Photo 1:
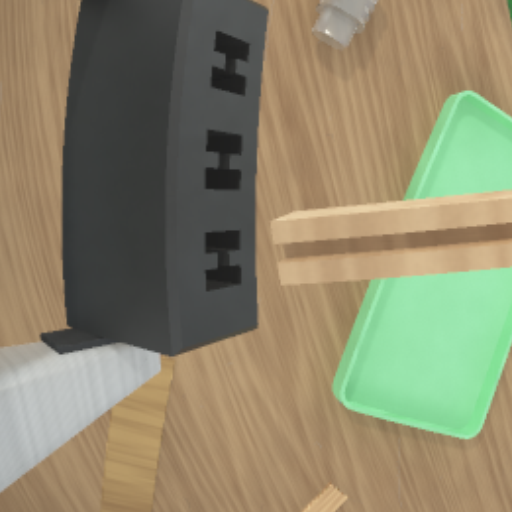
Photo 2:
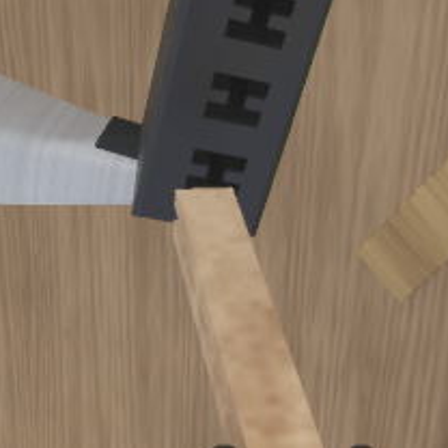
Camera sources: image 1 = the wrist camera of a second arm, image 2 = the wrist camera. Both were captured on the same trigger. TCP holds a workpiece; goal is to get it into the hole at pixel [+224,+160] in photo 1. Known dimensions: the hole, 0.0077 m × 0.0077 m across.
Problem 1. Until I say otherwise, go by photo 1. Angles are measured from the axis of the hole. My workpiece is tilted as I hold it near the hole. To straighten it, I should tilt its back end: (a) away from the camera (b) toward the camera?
b
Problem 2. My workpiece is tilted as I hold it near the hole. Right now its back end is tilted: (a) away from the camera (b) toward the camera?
a
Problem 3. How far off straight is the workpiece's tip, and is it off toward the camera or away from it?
10°, toward the camera
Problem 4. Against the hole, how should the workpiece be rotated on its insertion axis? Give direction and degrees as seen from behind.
Clockwise 8°
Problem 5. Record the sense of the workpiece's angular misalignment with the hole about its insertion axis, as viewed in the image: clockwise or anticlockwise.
anticlockwise
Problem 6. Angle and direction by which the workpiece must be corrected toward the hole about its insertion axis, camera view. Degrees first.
8° clockwise
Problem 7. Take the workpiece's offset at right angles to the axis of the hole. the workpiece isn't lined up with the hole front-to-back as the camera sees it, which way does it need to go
back, away from the camera
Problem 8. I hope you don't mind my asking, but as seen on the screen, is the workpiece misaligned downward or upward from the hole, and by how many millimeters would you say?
Downward, 10.6 mm
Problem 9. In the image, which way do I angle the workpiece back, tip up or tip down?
Tip up
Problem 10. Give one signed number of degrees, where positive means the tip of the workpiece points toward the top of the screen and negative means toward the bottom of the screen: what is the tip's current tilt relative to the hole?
-7
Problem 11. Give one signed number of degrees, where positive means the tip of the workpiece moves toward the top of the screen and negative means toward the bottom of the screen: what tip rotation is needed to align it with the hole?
7
